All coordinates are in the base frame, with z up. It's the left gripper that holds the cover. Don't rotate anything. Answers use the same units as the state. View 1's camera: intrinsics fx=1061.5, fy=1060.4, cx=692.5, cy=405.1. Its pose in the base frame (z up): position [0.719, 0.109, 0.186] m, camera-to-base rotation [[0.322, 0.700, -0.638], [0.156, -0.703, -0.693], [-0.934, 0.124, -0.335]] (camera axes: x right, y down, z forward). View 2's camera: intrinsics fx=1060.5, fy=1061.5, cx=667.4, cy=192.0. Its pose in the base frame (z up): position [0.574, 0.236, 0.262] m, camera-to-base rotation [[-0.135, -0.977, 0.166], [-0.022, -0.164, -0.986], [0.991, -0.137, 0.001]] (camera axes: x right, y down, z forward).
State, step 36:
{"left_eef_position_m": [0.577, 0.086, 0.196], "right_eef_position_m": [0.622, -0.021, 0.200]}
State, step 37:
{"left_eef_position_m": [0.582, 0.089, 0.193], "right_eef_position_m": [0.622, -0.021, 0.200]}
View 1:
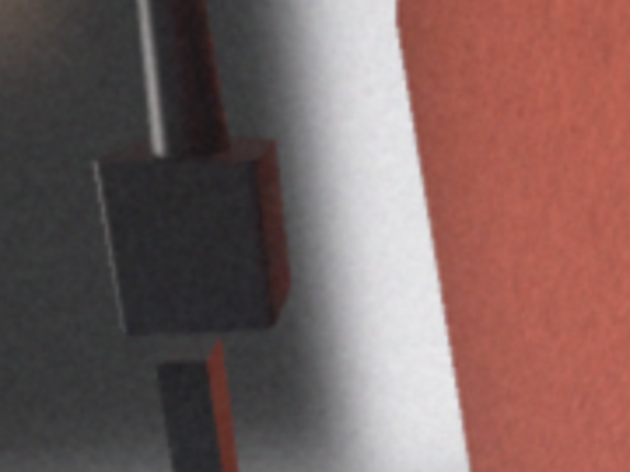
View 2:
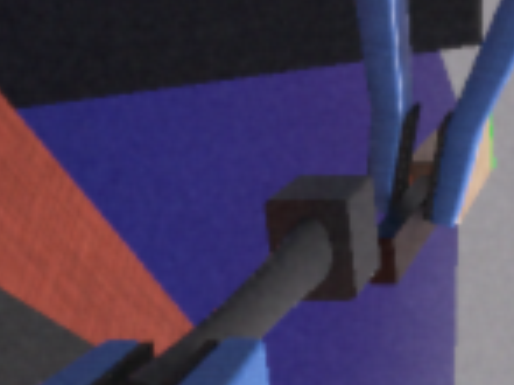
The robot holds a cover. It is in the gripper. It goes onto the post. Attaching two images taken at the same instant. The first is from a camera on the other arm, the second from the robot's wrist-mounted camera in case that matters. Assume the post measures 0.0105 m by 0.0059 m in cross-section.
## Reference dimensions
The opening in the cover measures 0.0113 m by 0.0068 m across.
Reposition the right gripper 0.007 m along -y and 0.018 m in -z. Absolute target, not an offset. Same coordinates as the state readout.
[0.622, -0.028, 0.182]

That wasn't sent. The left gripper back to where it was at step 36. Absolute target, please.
[0.577, 0.086, 0.196]
